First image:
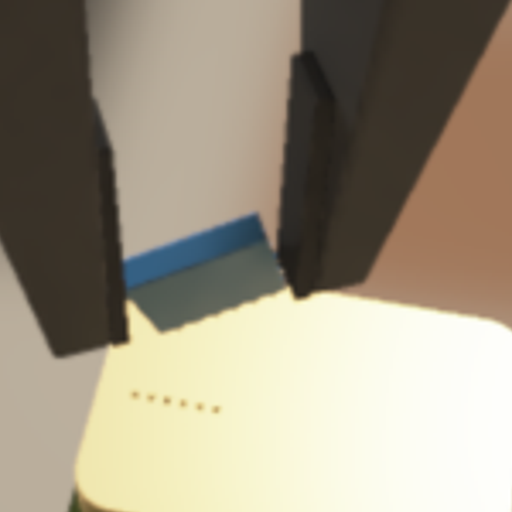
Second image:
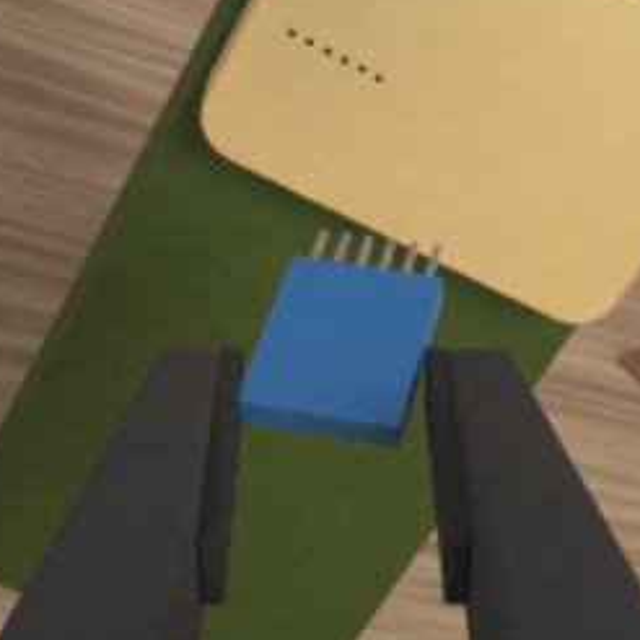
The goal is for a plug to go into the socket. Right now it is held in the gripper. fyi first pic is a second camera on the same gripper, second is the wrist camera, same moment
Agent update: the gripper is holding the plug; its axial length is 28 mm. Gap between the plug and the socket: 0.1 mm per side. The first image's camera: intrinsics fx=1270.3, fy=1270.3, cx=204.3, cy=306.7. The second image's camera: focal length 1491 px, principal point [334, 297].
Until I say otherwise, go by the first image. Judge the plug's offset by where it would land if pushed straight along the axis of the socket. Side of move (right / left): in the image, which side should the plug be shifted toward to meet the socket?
Left
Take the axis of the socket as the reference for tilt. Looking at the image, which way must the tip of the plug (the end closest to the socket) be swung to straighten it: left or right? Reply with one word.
left
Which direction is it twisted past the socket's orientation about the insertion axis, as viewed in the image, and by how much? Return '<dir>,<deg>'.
counterclockwise,28
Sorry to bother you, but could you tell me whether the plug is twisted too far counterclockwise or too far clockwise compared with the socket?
Counterclockwise
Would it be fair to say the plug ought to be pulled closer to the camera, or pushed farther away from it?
pushed
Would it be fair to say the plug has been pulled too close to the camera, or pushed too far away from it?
pulled
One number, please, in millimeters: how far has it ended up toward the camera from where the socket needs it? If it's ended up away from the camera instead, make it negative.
+7.0 mm
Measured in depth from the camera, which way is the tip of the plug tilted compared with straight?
Away from the camera
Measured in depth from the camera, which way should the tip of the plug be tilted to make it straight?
Toward the camera
